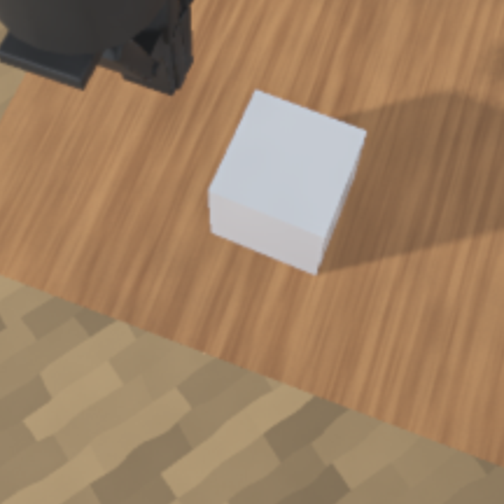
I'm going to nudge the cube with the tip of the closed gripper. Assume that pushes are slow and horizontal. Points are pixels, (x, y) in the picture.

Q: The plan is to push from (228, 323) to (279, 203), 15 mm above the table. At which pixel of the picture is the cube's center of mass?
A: (286, 183)

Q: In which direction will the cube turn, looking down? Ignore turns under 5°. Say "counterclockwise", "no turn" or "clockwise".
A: no turn
